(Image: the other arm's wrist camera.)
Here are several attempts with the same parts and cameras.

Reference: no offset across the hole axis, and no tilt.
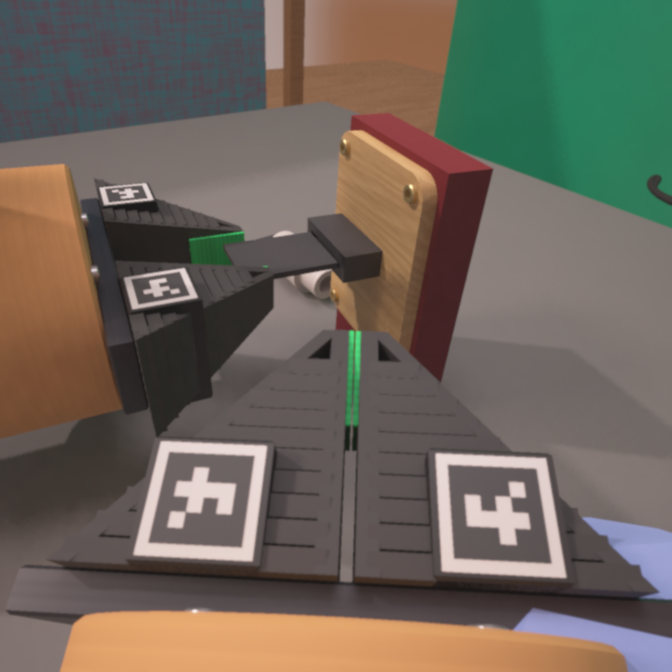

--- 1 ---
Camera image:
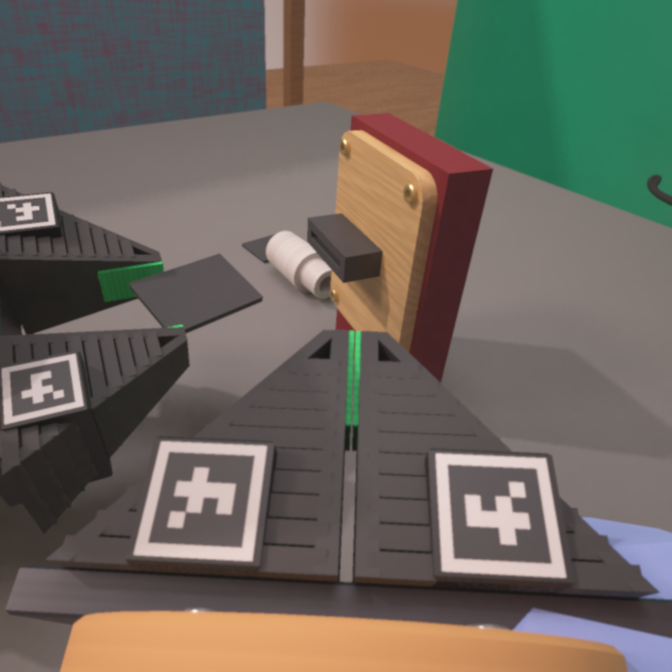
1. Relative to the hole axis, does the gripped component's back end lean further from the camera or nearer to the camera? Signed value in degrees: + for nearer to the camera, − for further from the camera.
17

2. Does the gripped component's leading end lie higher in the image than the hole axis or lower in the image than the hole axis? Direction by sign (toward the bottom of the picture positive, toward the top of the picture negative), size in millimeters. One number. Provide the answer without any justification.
4.5
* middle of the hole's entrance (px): (324, 248)
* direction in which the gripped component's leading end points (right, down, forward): [0.72, -0.38, 0.59]

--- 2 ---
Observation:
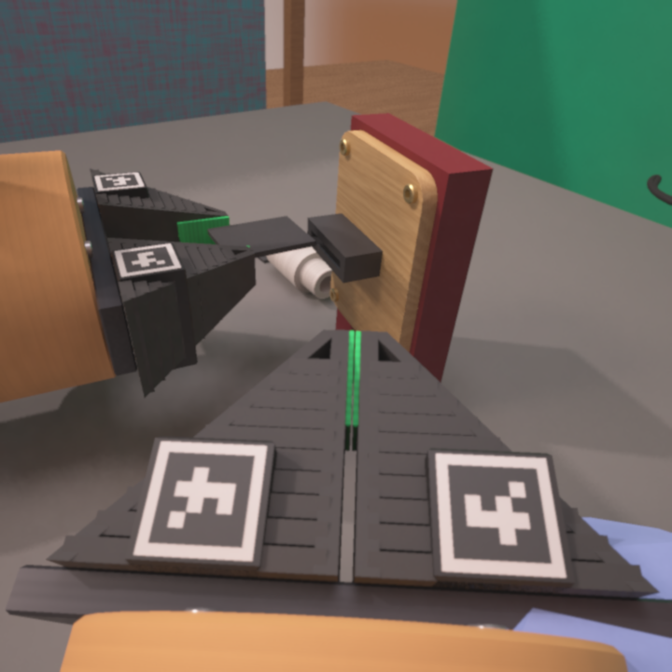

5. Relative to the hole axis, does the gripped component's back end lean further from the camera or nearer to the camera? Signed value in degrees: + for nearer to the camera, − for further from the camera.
4

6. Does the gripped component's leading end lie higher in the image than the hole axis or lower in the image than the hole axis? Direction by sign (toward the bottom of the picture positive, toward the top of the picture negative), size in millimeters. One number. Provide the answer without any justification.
-7.8
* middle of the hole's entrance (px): (324, 248)
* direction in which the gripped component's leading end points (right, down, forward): [0.87, -0.25, 0.43]

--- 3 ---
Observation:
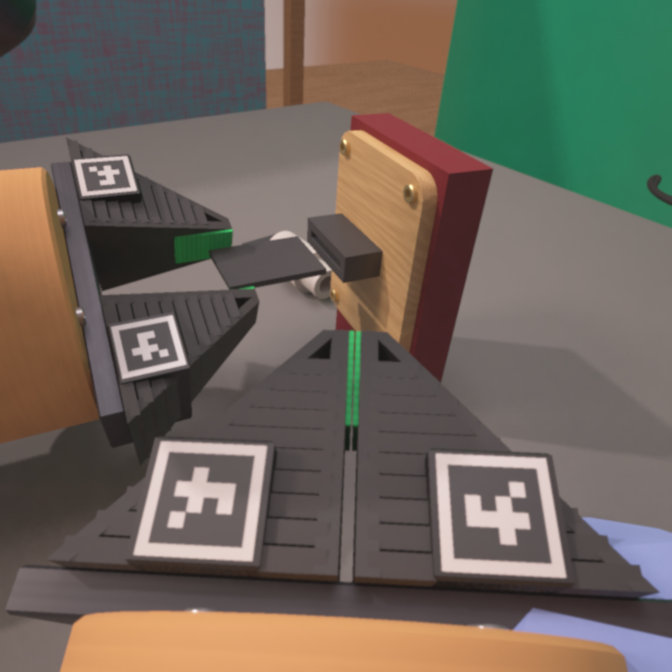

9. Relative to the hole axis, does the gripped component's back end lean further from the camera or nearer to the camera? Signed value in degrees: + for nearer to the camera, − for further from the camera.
1

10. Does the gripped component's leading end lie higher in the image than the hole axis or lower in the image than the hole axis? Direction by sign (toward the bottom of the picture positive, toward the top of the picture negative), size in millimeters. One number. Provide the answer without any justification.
1.1
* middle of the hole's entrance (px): (324, 248)
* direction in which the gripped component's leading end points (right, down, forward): [0.90, -0.22, 0.39]

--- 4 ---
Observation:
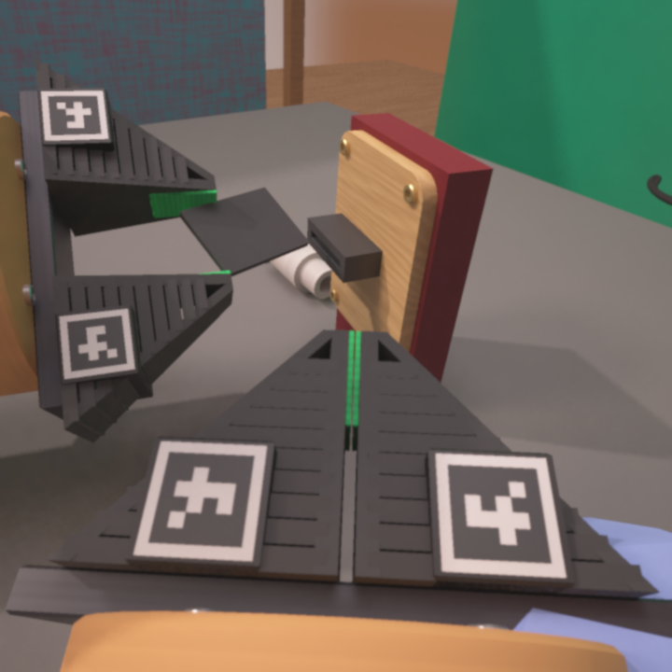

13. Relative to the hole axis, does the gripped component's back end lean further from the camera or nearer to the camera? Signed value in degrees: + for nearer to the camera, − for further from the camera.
20

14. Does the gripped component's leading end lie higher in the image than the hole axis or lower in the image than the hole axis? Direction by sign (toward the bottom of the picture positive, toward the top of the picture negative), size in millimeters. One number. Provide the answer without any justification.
-12.4
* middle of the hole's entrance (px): (324, 248)
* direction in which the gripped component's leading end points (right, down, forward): [0.68, -0.40, 0.62]

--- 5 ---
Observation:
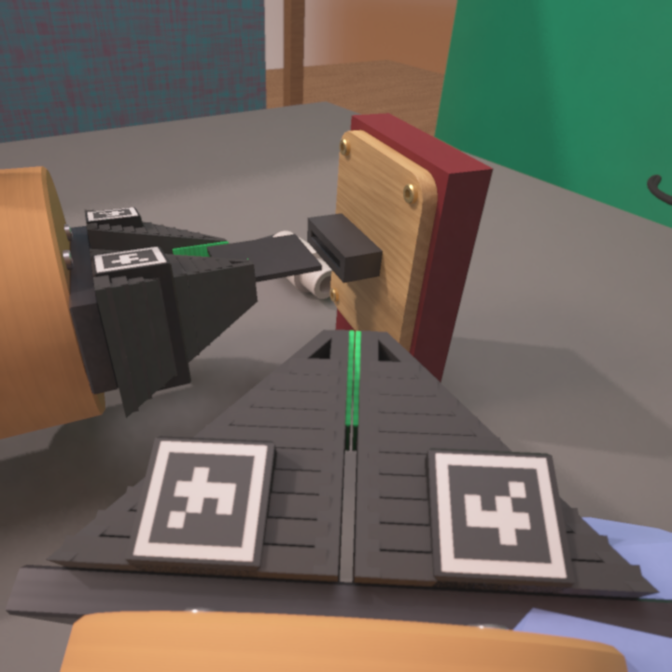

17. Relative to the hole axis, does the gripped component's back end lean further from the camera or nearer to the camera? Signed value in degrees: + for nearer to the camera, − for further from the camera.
0

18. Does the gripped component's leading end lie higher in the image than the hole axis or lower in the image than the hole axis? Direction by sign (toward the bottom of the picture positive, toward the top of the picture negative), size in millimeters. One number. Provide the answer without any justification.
-0.1
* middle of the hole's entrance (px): (324, 248)
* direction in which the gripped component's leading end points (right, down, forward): [0.90, -0.21, 0.37]
